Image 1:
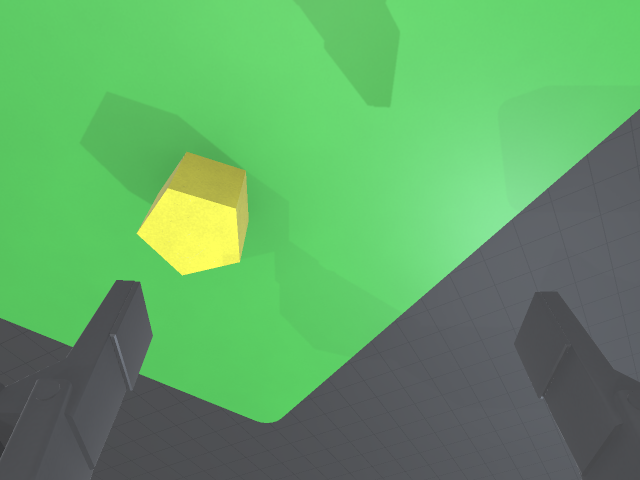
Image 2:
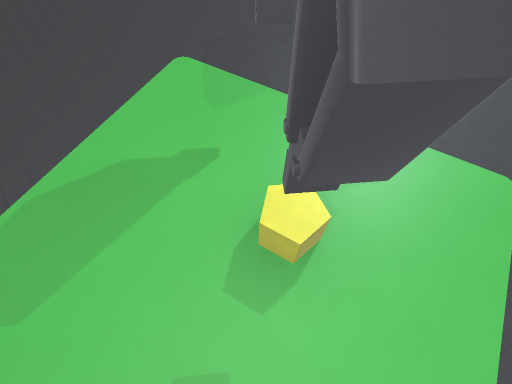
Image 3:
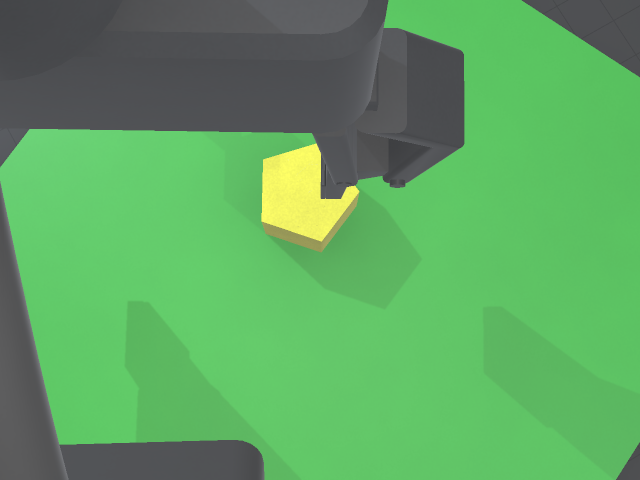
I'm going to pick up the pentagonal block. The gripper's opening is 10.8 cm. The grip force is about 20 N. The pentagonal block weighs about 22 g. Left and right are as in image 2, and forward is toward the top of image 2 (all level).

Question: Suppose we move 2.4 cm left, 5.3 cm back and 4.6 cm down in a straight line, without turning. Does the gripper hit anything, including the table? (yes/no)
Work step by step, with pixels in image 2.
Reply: Path of the gripper's tip: (288, 88) to (238, 226)
Height above the table: 6.3 cm to 1.8 cm
Nothing is in the way.
Answer: no
